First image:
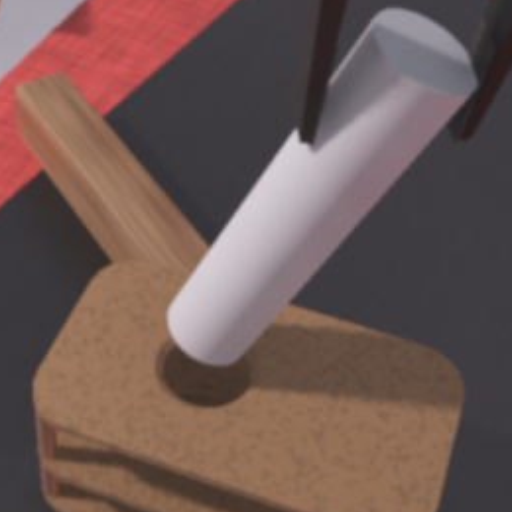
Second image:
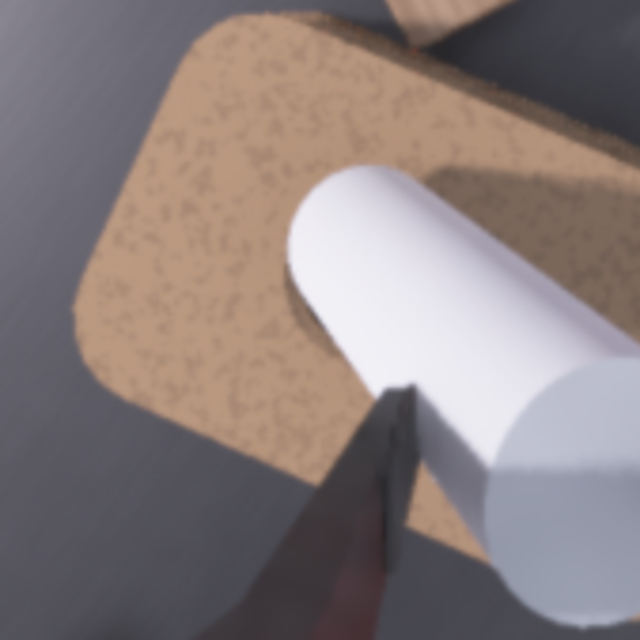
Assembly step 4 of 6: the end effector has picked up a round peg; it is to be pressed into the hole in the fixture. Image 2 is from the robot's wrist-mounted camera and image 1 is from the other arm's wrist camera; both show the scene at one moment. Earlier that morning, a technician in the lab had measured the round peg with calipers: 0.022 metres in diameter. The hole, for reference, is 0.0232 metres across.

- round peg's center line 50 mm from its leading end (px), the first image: (311,197)
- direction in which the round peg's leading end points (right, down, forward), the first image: [-0.36, 0.50, 0.79]
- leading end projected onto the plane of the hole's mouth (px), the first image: (204,350)
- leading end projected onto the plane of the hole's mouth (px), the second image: (373,232)
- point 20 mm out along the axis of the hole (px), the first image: (215,316)
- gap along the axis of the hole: 8.6 mm
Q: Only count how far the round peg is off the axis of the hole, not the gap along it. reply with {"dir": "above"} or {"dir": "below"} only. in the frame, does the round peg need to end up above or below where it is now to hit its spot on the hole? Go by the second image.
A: {"dir": "below"}
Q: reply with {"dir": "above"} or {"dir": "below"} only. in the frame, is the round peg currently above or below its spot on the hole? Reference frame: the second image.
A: {"dir": "above"}
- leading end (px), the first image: (207,328)
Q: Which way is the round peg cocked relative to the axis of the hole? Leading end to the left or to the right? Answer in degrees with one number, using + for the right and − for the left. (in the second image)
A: -20
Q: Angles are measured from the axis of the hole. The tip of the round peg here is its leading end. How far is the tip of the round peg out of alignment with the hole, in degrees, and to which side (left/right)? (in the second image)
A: 20 degrees, left
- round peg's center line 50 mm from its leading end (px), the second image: (470,348)
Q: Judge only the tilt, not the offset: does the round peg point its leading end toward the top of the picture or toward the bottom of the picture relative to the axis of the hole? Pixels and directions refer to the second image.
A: up
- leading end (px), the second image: (366,242)
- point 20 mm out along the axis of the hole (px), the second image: (357,302)
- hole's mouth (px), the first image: (207,368)
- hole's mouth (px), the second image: (375,273)
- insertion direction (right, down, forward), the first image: [-0.01, 0.60, 0.80]
